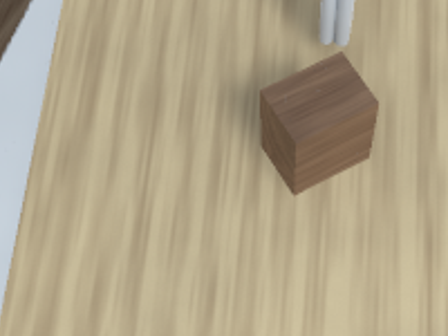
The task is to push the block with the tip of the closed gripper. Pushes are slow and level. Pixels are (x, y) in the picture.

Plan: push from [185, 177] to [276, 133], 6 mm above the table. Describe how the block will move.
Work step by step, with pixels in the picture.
In the picture, it goes mostly right.
The center of mass is at [317, 125]. Projected to the push's height, it's at [315, 144].
The push's line passes above the center of mass.
Pushing right, above the center of mass, turns it clockwise.
Answer: It slides, and turns clockwise by about 25° (seen from above).
